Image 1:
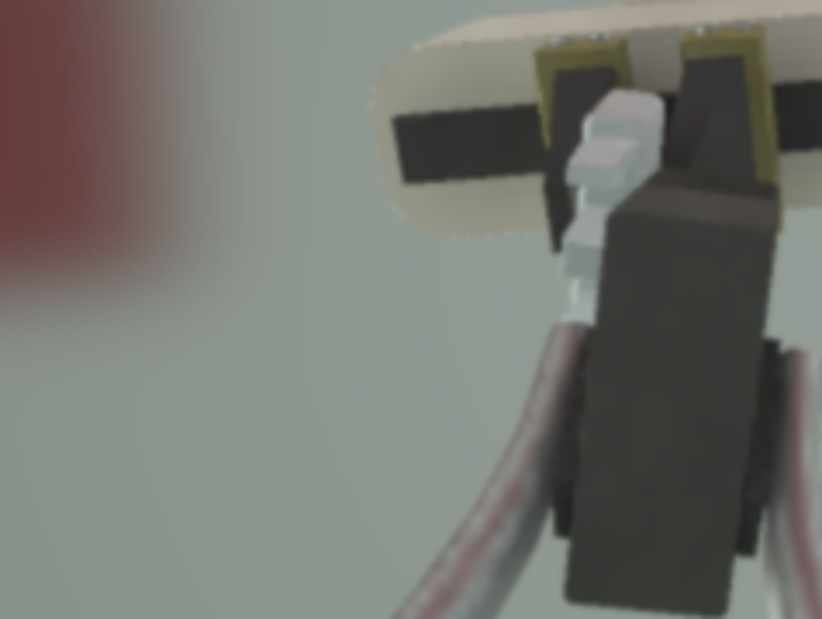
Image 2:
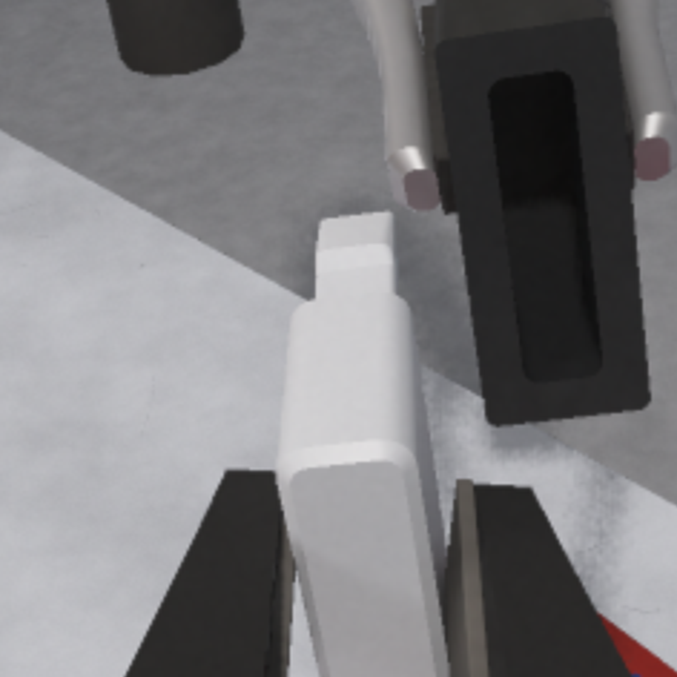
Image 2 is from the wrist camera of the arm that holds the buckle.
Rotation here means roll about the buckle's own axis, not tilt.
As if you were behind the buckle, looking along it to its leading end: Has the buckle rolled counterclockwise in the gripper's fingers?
Yes
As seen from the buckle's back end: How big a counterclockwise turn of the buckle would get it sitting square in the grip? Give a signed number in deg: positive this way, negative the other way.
-12
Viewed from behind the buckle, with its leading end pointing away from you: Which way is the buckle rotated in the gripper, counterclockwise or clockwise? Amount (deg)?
12° counterclockwise
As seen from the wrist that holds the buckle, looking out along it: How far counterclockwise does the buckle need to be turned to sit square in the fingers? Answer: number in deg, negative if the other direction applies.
-12
